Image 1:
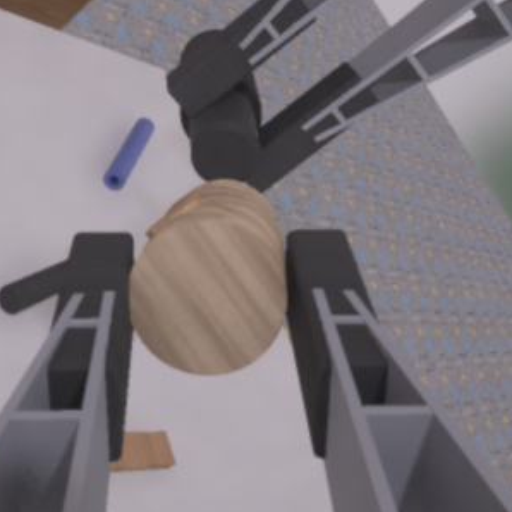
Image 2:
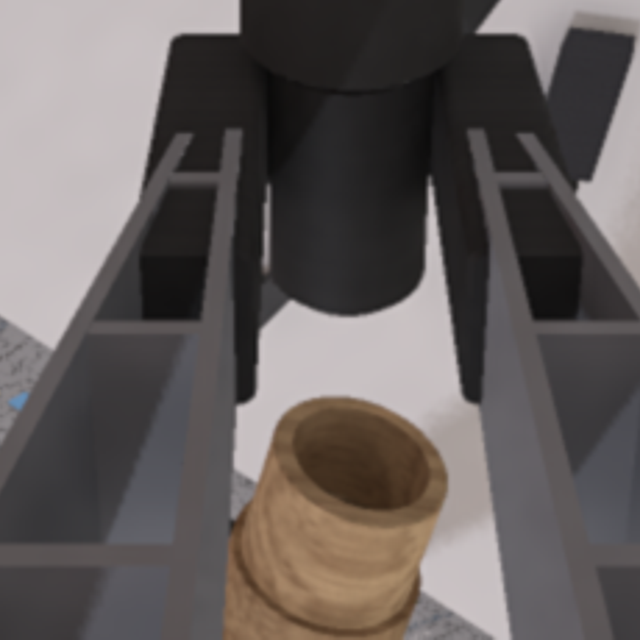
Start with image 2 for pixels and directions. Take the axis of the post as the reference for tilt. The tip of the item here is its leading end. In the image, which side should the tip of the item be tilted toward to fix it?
Left
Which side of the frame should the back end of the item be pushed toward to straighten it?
Right
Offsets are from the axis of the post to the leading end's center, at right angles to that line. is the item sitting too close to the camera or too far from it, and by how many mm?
too far from the camera, 4 mm
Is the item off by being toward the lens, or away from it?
Away from the lens, 4 mm.
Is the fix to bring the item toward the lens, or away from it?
Toward the lens, 4 mm.
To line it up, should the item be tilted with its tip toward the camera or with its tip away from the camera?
Tilt it 5° with its tip toward the camera.
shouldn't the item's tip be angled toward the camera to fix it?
yes
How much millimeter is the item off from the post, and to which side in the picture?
2 mm to the right
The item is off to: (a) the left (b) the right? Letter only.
b
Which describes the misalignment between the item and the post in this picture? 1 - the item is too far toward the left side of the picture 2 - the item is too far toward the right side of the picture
2
